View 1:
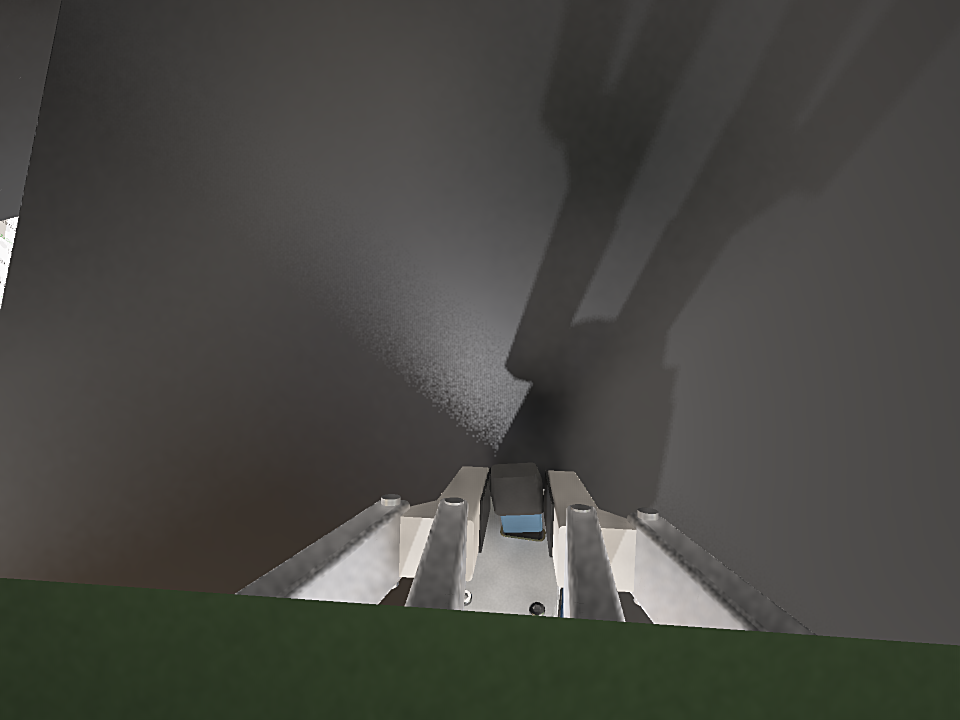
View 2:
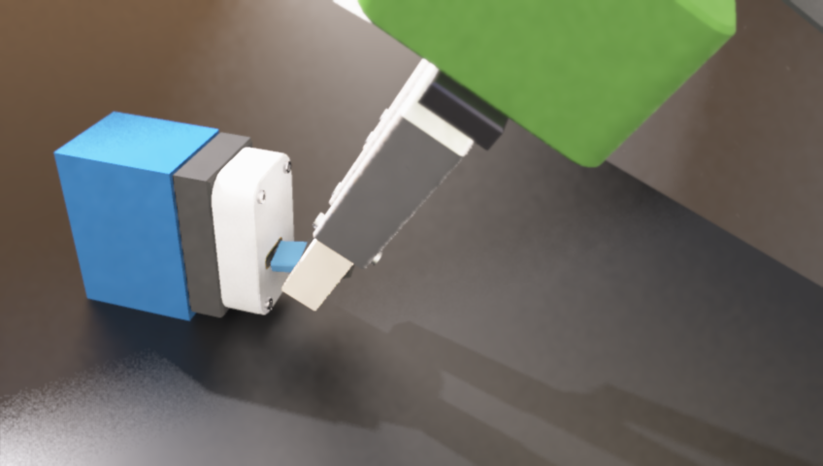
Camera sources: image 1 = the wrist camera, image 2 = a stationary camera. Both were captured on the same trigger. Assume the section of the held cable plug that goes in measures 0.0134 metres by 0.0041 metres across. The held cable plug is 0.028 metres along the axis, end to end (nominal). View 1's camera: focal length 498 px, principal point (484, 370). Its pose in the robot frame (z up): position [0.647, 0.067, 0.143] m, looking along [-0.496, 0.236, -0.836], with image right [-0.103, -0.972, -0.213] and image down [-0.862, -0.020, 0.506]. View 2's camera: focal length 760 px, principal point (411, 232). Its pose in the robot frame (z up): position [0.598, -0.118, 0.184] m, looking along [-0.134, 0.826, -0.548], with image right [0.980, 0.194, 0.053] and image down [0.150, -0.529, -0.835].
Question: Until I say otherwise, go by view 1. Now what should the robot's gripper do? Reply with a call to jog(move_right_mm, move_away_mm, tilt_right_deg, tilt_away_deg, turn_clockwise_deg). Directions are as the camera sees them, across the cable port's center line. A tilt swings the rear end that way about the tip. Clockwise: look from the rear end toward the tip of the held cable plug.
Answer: jog(0.0, -1.2, 6, 5, 8)
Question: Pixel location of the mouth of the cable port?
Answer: (522, 532)
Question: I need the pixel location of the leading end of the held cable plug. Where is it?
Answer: (522, 527)
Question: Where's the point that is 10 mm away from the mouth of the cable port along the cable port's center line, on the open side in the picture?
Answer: (522, 511)
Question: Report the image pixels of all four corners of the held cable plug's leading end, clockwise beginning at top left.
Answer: (503, 523), (542, 521), (542, 532), (503, 533)
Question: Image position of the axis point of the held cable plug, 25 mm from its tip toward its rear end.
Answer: (514, 477)
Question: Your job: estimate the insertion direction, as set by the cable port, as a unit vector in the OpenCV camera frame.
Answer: [0.04, 0.86, 0.51]
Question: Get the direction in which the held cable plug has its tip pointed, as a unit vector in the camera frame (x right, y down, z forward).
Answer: [0.15, 0.80, 0.58]
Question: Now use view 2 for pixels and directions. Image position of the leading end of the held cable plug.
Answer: (276, 255)
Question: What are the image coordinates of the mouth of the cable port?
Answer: (273, 252)
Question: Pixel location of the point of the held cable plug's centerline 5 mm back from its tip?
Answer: (289, 256)
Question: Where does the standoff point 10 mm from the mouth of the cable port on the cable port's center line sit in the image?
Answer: (300, 258)
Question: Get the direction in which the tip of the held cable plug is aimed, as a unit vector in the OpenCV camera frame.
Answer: [-0.98, -0.05, 0.17]
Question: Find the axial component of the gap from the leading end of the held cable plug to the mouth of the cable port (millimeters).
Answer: 0.9 mm
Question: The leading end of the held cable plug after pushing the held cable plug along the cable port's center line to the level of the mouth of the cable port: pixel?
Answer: (274, 255)
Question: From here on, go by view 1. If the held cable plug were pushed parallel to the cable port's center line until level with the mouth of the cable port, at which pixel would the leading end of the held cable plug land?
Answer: (522, 529)
